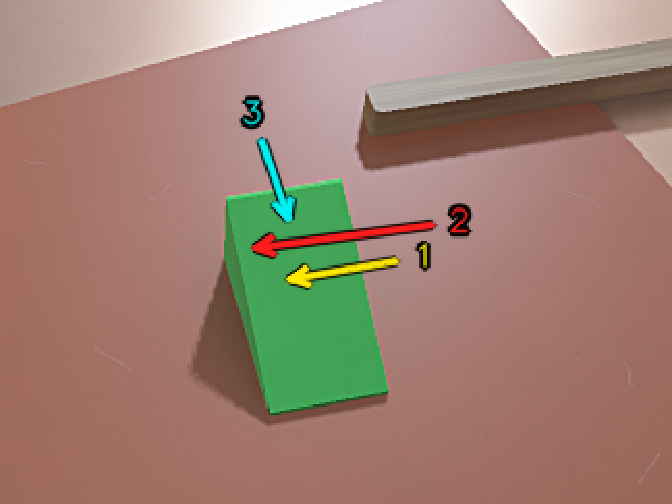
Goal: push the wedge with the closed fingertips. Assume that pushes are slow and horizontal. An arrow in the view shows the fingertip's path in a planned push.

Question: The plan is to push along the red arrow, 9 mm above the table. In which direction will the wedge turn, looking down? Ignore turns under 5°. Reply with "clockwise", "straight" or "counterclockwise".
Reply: counterclockwise
